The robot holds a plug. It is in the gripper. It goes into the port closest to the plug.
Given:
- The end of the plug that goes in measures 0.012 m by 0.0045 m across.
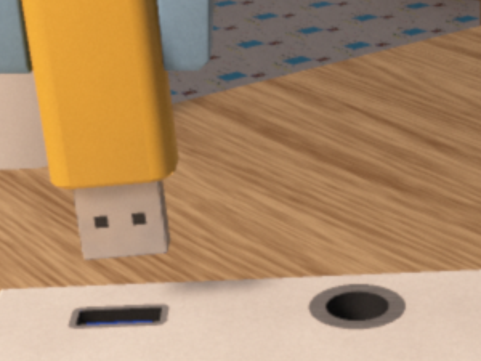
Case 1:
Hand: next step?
Swing the plug's top 4 deg right, pivoting on its bottom. Shift the plug 1.9 mm left and 2.6 mm farther from the camera. Then guide it straight in.
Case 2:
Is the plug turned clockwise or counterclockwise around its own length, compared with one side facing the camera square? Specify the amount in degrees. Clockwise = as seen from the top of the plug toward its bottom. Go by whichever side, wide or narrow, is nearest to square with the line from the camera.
Clockwise, 11 deg
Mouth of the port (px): [119, 316]
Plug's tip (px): [127, 250]
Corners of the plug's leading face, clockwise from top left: [88, 247], [170, 240], [167, 253], [83, 260]
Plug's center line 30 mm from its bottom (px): [98, 50]
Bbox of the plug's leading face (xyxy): [83, 240, 170, 260]
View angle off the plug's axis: 66 deg
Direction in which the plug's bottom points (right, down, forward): [0.07, 0.95, 0.31]
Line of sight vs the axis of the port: 63 deg
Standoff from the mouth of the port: 11.7 mm
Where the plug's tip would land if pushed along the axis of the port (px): [132, 323]
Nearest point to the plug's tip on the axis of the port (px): [114, 244]
